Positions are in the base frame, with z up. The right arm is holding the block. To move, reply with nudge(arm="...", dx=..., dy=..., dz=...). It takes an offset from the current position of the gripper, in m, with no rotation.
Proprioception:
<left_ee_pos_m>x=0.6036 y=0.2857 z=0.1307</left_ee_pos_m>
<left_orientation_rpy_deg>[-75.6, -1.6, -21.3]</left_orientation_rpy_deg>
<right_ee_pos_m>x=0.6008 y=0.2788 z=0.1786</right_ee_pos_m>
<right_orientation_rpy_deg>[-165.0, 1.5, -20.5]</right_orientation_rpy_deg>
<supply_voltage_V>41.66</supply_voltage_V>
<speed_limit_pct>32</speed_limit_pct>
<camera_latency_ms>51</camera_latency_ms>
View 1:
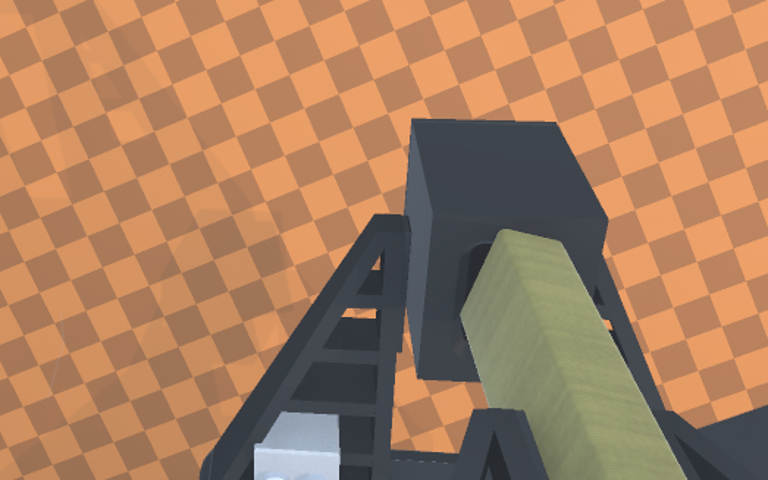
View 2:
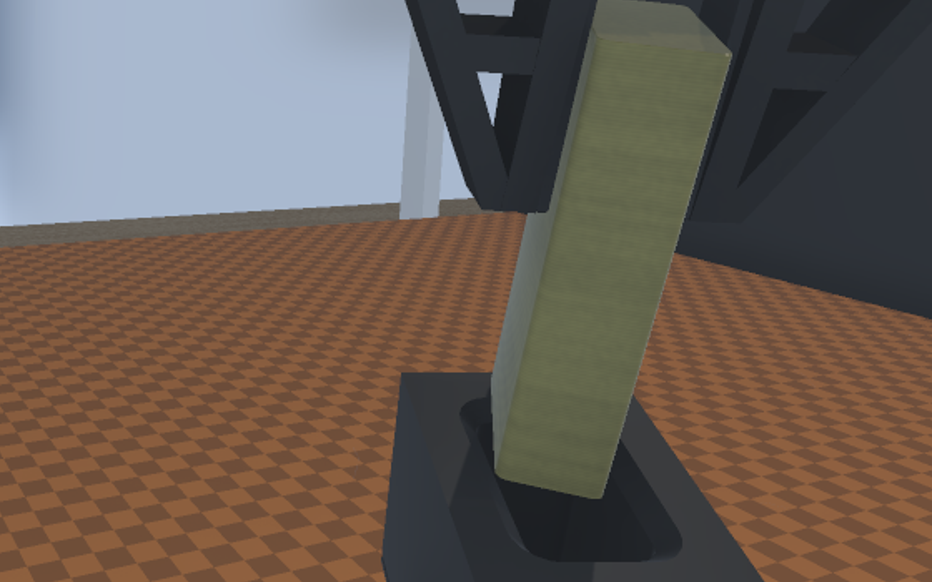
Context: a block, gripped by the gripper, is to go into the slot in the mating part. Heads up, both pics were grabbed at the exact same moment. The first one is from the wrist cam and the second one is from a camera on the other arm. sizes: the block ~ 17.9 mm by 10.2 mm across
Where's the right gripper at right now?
x=0.6008 y=0.2788 z=0.1786
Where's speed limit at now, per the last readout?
32%
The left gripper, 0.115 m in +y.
nudge(arm="left", dx=0.0000, dy=0.1150, dz=0.0000)
